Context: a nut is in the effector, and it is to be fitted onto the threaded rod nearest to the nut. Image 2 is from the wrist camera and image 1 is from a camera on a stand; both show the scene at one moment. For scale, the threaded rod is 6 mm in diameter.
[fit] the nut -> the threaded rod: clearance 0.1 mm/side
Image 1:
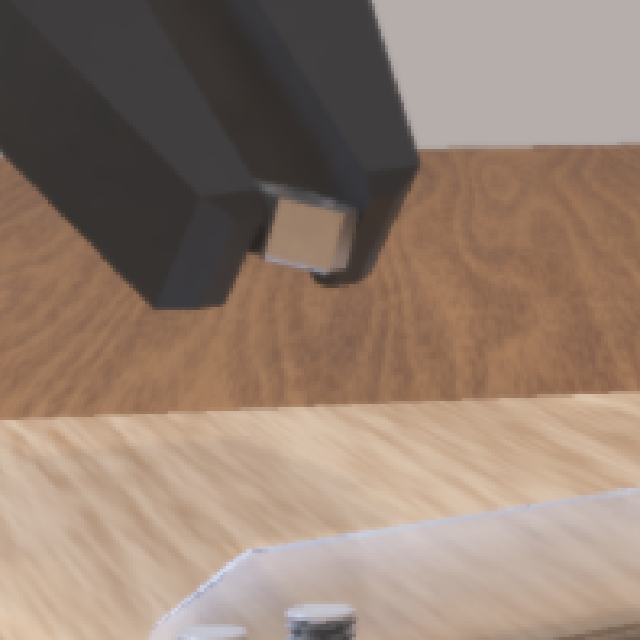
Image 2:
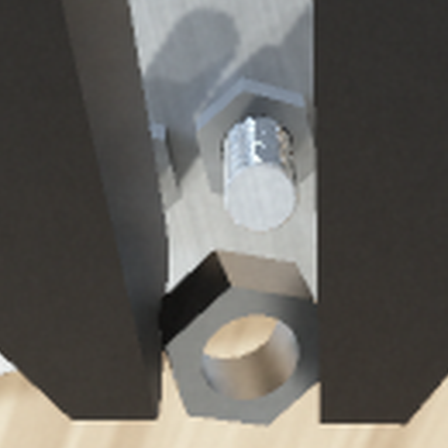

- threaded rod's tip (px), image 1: (321, 609)
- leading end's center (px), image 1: (281, 255)
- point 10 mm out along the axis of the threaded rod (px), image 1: (318, 488)
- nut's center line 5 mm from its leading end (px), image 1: (297, 196)
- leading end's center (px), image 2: (232, 317)
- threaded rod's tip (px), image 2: (261, 198)
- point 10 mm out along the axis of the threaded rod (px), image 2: (264, 237)
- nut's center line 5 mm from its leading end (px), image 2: (249, 357)
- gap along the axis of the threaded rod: 29.1 mm
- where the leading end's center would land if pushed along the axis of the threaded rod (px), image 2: (229, 187)
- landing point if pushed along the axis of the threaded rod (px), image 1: (288, 611)

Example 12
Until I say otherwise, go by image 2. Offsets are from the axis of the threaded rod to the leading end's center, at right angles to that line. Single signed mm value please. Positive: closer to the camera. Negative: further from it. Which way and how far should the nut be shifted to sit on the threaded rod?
-1.0

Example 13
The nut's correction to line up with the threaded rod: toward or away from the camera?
Away

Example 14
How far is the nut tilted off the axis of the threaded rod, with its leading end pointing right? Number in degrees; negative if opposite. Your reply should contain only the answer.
-12

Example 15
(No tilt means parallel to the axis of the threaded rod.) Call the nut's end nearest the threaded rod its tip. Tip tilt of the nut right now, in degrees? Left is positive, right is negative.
+12°

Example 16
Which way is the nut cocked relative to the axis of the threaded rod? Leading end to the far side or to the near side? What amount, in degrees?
near side, 11°

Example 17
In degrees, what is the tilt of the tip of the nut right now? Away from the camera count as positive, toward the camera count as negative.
-11°

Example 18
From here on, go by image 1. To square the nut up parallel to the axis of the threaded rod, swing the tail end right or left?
left

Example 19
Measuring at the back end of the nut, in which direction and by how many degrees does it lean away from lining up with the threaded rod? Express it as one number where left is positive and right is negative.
-16°
